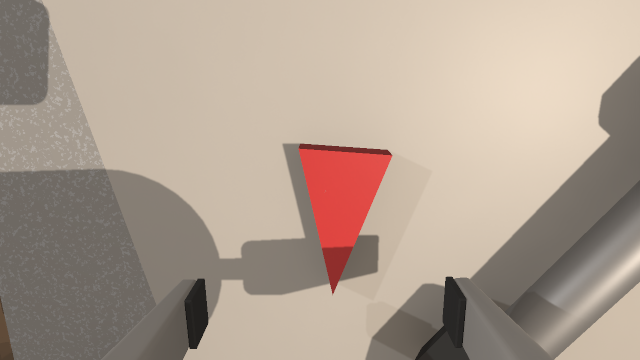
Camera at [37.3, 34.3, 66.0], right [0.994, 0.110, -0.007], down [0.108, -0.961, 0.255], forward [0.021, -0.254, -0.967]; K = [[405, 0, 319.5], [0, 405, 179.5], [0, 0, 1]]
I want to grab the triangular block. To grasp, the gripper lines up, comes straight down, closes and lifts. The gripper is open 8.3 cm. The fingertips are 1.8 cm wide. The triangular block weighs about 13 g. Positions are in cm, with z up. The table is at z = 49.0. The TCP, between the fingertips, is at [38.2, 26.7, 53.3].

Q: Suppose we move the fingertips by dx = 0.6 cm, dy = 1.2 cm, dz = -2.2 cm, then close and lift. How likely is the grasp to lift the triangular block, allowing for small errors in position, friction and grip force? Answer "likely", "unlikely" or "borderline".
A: unlikely

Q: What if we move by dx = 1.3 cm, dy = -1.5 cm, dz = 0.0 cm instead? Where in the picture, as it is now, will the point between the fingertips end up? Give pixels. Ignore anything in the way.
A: [355, 341]

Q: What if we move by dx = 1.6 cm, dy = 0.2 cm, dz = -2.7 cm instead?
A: [363, 264]

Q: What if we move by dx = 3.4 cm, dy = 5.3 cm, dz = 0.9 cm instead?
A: [459, 170]
